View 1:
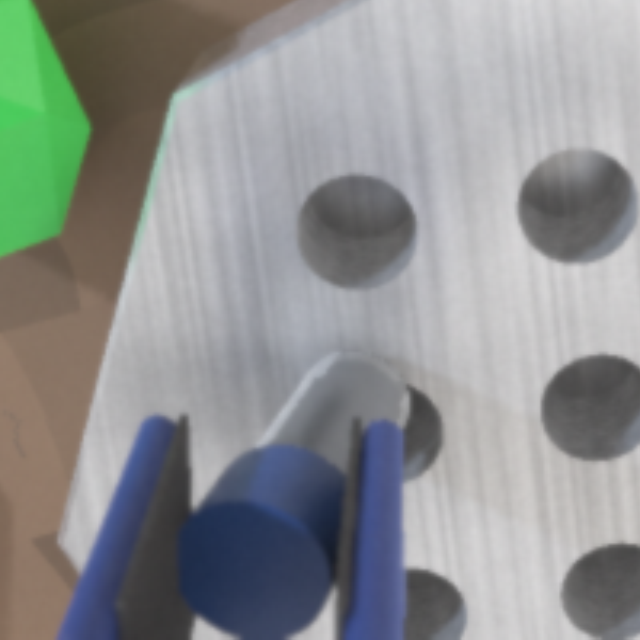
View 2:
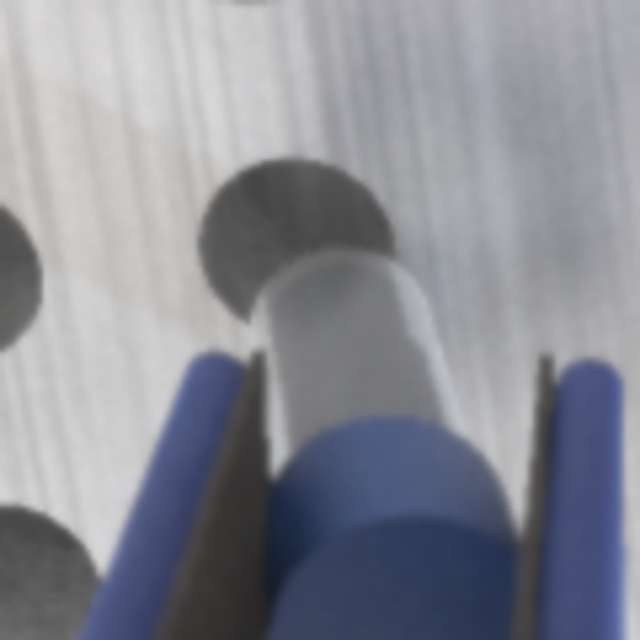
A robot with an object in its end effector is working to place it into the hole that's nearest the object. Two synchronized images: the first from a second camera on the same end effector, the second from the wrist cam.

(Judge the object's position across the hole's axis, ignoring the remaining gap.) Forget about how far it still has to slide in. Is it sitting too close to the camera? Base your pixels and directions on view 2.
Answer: No
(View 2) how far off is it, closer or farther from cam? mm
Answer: farther, 4.1 mm
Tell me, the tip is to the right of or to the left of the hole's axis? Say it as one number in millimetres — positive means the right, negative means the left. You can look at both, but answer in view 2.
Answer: +4.4
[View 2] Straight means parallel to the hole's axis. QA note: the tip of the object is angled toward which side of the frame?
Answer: Left
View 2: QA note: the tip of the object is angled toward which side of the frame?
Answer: Left
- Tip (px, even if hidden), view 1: (357, 397)
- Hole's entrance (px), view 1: (384, 433)
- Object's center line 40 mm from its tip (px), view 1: (269, 542)
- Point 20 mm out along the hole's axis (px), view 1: (380, 504)
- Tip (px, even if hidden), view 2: (339, 324)
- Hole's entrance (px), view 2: (296, 249)
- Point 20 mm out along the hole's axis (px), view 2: (261, 356)
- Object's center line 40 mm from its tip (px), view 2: (396, 579)
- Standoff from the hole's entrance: 1.2 mm
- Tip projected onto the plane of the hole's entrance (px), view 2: (341, 318)
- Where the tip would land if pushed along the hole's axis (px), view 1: (358, 393)
